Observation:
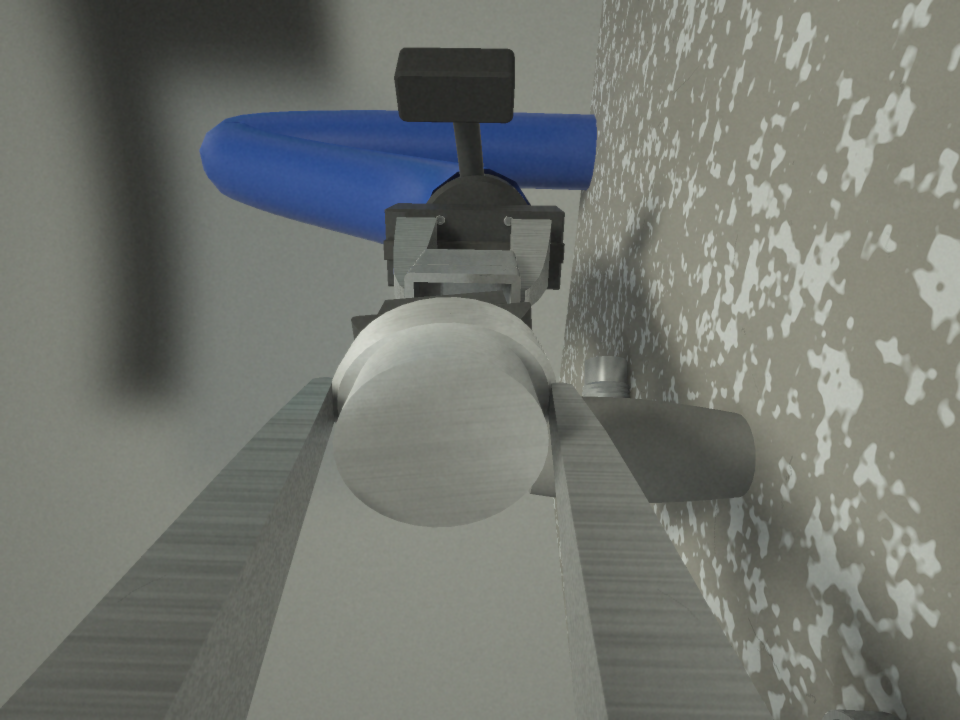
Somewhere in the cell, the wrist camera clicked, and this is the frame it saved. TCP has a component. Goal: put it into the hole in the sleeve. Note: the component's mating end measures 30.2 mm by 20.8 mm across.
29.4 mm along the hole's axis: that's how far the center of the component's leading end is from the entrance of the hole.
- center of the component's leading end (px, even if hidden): [447, 332]
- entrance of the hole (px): [462, 315]
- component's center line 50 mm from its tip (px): [443, 408]
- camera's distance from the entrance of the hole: 17.7 cm
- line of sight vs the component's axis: 15.9 degrees
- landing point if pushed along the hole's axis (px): [454, 304]

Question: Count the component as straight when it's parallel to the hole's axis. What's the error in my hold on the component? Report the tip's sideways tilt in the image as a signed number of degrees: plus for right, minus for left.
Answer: -3.2°

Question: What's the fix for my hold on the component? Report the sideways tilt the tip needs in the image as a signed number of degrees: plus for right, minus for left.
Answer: 3.2°

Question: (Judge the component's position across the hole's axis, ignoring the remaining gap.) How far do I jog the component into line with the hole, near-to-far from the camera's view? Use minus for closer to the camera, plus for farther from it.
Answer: +3 mm

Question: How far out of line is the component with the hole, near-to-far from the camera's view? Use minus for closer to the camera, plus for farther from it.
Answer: -3 mm

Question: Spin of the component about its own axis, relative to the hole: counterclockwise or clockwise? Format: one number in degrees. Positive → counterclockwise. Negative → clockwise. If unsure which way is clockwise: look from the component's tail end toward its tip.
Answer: 5.1

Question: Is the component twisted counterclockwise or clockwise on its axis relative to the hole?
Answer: counterclockwise

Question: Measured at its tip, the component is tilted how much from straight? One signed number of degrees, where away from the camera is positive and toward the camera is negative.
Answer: +2.1°

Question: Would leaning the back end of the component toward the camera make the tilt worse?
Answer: Yes

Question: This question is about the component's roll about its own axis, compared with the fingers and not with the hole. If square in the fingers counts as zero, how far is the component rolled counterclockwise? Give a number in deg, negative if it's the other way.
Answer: 5.1
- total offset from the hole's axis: 4 mm
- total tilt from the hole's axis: 3.8 degrees
